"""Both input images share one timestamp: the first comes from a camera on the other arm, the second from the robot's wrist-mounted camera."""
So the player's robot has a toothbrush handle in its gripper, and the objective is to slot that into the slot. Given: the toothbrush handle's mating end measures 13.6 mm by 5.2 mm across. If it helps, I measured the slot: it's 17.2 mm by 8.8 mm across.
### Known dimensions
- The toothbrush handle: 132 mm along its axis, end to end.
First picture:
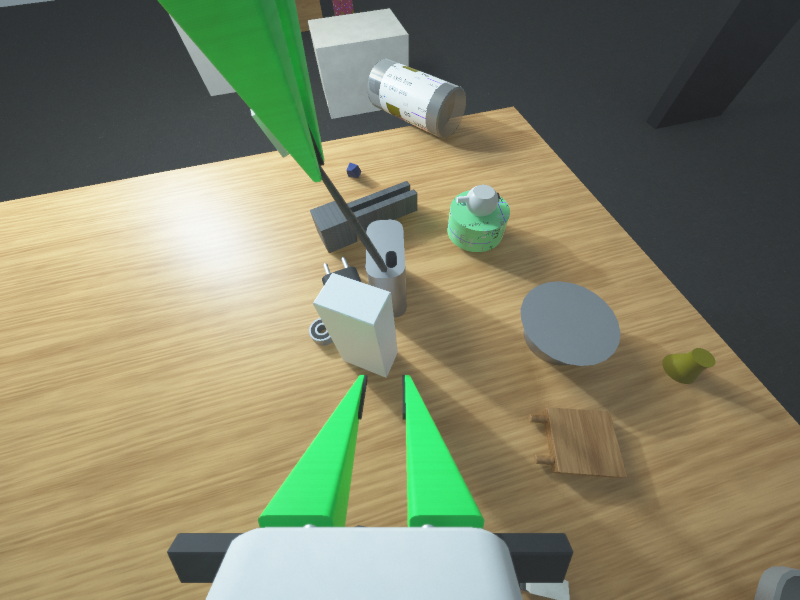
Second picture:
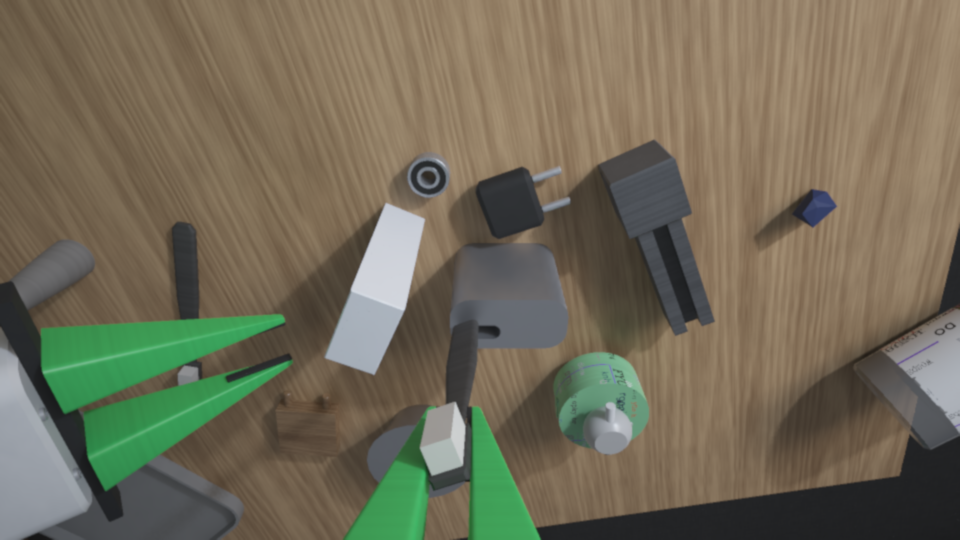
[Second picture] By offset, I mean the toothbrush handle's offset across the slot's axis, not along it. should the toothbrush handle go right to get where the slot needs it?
yes
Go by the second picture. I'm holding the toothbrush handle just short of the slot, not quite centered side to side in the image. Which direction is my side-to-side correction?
Rightward.
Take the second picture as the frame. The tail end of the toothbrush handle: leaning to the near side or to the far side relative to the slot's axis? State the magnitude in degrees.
17° to the near side
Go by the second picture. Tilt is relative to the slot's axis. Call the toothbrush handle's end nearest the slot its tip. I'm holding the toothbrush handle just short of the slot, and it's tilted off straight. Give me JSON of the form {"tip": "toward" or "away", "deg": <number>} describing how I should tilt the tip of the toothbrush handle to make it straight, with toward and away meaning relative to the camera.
{"tip": "toward", "deg": 17}
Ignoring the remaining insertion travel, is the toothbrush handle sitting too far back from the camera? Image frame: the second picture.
No.
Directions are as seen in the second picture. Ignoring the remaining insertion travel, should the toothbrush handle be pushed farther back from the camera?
Yes.
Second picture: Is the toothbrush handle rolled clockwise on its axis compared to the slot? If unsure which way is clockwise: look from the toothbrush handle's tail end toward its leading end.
No
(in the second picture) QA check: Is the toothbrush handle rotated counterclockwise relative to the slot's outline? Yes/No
Yes
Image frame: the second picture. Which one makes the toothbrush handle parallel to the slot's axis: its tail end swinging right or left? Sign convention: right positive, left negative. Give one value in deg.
1
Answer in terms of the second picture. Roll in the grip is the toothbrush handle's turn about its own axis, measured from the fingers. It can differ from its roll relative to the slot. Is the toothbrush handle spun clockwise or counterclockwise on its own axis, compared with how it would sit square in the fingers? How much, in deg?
20° counterclockwise
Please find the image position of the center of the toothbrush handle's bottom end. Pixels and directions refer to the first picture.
(384, 268)
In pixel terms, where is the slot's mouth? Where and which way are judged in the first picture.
(391, 259)
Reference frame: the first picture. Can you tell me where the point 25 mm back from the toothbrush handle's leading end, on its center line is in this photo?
(371, 248)
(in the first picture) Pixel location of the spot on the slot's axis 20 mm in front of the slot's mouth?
(389, 241)
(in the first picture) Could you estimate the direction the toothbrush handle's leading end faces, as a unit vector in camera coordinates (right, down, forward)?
[0.32, 0.49, 0.81]
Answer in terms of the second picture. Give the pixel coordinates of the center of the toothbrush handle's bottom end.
(465, 324)
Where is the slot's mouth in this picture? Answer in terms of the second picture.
(484, 332)
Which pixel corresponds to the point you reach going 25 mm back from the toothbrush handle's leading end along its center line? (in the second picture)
(463, 341)
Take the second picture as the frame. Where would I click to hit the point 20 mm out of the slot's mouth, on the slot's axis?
(484, 356)
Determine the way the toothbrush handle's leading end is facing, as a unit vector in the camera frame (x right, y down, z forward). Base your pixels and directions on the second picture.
[0.01, -0.22, 0.98]
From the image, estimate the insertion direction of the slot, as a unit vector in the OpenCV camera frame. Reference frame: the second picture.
[0.00, -0.49, 0.87]
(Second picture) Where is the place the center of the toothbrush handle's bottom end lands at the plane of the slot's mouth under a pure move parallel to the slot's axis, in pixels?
(465, 323)
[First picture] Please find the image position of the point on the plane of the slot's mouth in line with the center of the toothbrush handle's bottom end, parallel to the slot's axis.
(384, 269)
